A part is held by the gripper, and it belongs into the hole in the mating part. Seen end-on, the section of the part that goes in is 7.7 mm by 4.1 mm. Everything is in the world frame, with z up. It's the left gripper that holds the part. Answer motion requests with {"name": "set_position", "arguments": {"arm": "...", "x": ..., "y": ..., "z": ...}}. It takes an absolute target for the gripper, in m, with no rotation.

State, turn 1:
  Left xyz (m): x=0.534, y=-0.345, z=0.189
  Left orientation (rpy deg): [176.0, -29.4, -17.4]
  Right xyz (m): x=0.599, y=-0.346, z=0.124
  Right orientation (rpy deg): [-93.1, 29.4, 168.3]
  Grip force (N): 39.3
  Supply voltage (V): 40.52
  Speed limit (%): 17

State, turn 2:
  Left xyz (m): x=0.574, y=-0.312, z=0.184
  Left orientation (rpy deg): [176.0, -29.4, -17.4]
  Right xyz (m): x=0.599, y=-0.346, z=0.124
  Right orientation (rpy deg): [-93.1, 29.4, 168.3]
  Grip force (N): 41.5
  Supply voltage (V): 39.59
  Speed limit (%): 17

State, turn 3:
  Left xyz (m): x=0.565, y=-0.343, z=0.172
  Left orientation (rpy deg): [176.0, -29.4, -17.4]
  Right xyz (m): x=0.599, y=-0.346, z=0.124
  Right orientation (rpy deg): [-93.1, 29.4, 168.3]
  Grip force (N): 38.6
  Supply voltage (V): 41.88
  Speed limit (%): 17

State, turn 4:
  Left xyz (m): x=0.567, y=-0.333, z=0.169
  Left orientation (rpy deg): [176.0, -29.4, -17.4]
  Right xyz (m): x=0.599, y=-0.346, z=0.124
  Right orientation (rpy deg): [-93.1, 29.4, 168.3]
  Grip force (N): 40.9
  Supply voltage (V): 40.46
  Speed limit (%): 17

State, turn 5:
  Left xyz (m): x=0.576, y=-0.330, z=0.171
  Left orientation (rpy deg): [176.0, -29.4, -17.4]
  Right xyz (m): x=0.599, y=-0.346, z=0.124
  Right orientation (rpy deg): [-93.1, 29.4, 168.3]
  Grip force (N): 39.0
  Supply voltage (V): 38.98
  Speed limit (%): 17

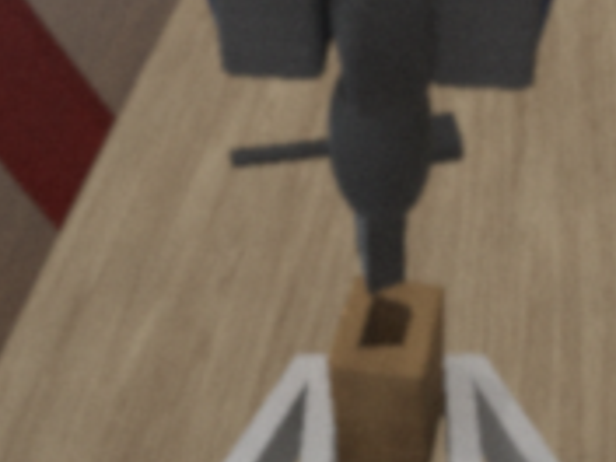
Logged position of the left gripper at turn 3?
x=0.565, y=-0.343, z=0.172
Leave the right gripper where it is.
{"name": "set_position", "arguments": {"arm": "right", "x": 0.599, "y": -0.346, "z": 0.124}}
